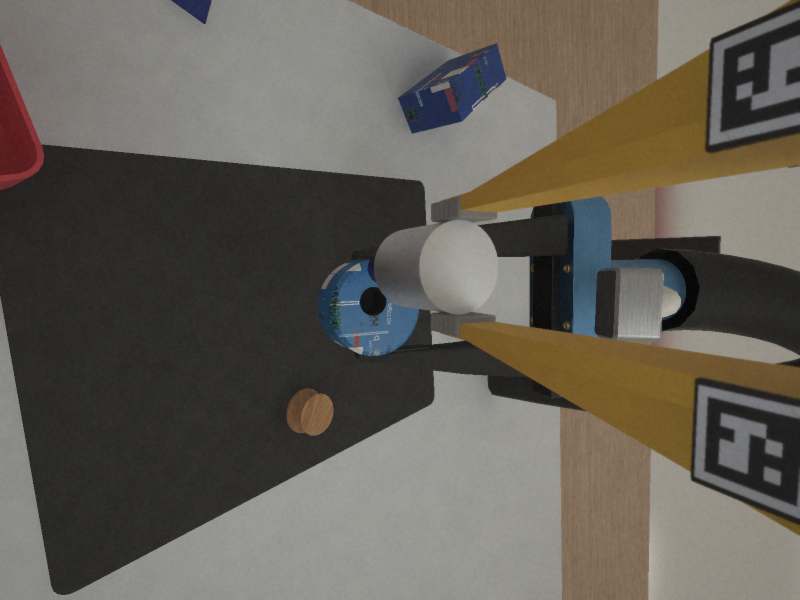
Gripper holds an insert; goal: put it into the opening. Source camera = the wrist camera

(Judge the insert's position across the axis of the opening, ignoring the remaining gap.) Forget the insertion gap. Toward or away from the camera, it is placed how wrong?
Too much toward the camera
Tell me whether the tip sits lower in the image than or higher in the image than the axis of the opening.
higher
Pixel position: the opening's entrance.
[373, 301]
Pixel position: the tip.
[380, 268]
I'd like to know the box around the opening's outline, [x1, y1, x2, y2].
[359, 286, 386, 315]
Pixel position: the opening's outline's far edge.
[386, 302]
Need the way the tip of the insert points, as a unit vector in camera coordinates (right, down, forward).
[-0.44, -0.06, 0.89]
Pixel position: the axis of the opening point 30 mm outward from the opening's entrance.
[401, 305]
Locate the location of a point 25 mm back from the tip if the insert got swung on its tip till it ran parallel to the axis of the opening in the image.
[405, 268]
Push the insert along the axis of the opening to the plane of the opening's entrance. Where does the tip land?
[370, 268]
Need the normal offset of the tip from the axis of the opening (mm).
16 mm
